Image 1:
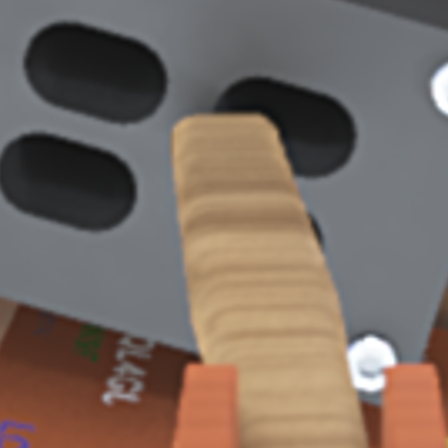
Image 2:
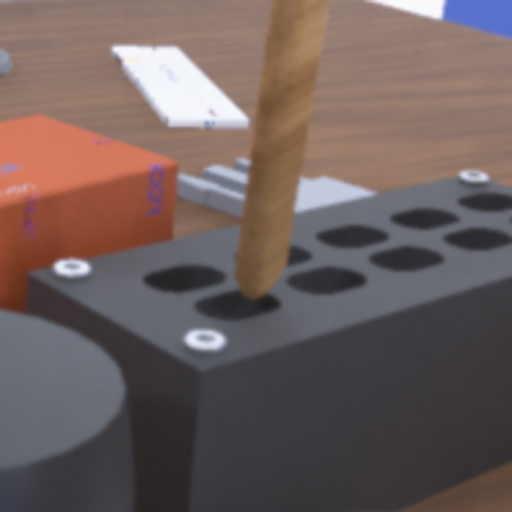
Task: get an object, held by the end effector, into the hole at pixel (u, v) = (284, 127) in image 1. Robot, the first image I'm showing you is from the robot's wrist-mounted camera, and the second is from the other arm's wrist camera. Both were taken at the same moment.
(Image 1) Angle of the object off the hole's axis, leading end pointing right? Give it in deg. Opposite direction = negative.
-8
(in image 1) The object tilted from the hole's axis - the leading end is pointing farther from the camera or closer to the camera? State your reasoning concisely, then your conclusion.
Leading end at (221, 132)
50 mm back along its center line: (260, 290)
If it were straight, that would be at (153, 369)
The difference has a component of 93.7 px closer to the camera
At about 11.1 px/mm, that's 93.7 / 11.1 = 8.4 mm
Its rear end leans asin(8.4 / 50) = 10° that way, so its leading end points farther from the camera
Answer: farther
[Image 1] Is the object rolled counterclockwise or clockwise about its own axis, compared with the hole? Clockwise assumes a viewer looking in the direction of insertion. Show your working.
Across its leading end, its midline runs from (190, 132) to (253, 131)
Matched to the hole, that would run from (191, 124) to (252, 139)
So it's rolled about 15° counterclockwise
Answer: counterclockwise
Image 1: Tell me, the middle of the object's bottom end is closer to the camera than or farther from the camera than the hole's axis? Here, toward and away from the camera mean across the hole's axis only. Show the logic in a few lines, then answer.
Image 1: leading end at (221, 132), hole at (284, 127)
Image 2: leading end at (257, 288), hole at (238, 304)
Let g be the gap along the axis, d the offset away from image 1's camera, and s the offset to the right in image 1
s ≈ -6.6 mm
In image 1 it looks 1.8 mm out along the axis: 0.39 g + 0.92 d + 0.04 s = 1.8
In image 2 it looks 3.1 mm out along the axis: 0.92 g + 0.26 d - 0.28 s = 3.1
Solving: g = 0.8 mm, d = 1.9 mm
Answer: farther
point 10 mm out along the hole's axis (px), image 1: (277, 164)
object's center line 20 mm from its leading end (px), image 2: (272, 188)
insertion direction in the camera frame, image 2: [-0.06, 0.93, 0.37]
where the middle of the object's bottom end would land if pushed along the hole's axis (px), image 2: (256, 292)
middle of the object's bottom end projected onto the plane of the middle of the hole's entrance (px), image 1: (222, 129)
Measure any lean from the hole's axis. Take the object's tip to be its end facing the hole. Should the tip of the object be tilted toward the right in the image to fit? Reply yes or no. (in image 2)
yes
